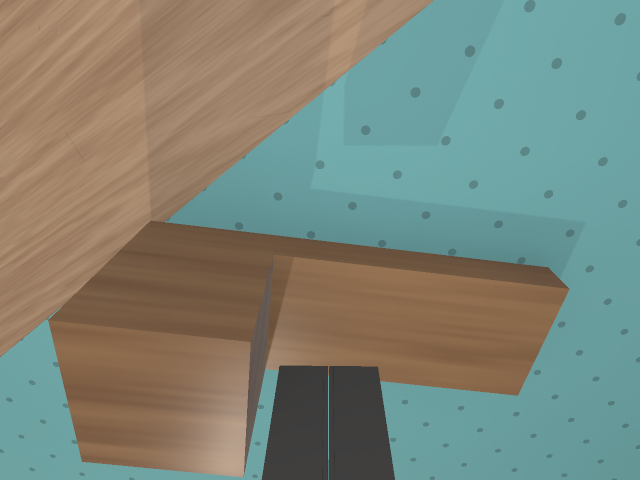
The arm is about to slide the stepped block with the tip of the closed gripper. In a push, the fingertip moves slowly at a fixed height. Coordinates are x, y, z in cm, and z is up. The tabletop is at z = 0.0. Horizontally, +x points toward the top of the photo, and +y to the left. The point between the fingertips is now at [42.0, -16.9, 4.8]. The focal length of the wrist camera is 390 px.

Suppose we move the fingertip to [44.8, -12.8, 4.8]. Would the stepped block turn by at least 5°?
Yes

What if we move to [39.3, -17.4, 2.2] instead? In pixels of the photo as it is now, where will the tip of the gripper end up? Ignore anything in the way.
[339, 383]

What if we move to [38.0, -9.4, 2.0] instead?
[138, 402]

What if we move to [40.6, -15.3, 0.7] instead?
[288, 330]

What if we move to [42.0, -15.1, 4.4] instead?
[266, 373]
